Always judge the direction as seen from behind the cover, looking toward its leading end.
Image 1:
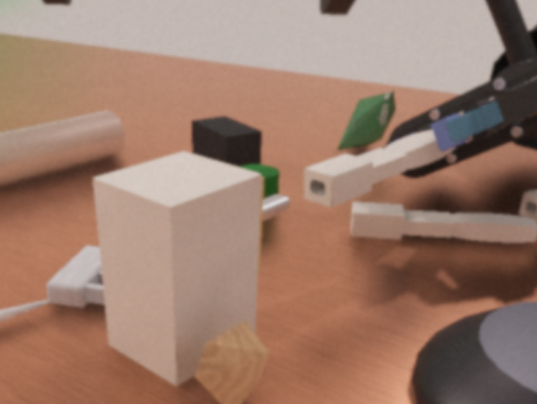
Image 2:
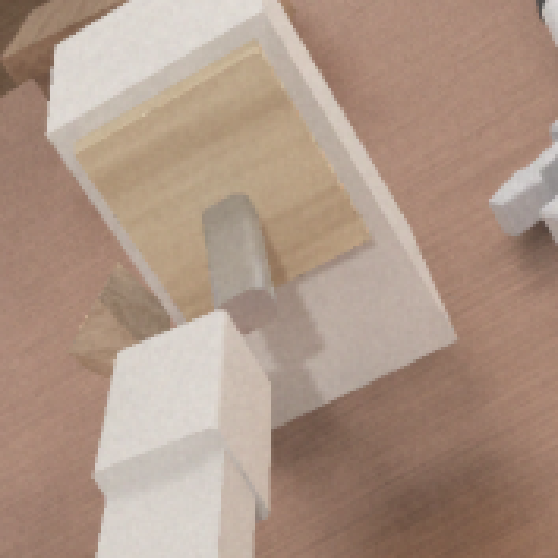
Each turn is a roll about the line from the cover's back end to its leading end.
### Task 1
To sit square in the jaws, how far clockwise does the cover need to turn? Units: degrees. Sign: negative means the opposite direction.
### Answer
31
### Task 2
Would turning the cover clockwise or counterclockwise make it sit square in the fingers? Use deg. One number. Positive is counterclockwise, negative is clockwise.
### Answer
-31
